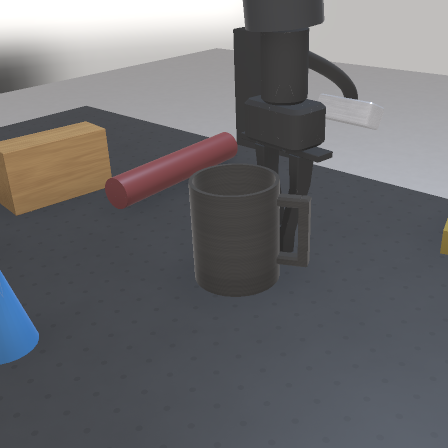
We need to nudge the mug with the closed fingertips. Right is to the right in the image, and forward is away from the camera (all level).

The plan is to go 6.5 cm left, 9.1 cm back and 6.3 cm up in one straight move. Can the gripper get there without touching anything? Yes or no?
No
